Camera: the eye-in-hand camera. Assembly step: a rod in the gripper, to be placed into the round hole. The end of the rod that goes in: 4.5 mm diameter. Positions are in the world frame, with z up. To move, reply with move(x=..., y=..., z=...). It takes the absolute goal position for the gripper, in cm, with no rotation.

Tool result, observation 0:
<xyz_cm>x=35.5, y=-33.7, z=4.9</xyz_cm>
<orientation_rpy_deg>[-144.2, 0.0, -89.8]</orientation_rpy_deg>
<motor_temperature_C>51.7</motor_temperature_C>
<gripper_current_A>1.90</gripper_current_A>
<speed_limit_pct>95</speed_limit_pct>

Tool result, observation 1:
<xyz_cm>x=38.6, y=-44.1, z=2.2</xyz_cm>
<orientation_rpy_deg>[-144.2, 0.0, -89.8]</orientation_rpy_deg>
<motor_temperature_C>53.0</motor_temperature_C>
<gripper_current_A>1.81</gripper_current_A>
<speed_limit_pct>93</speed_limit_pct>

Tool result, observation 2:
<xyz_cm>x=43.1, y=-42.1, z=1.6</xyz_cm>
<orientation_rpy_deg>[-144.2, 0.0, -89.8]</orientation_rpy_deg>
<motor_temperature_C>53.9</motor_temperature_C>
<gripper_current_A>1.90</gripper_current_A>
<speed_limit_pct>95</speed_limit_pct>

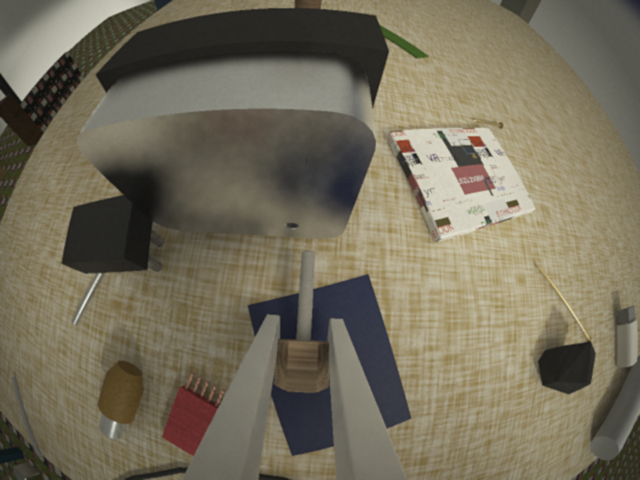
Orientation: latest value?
[-144.2, 0.0, -89.8]
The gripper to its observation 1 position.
move(x=38.6, y=-44.1, z=2.2)
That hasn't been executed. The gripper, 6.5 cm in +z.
move(x=43.1, y=-42.1, z=8.1)
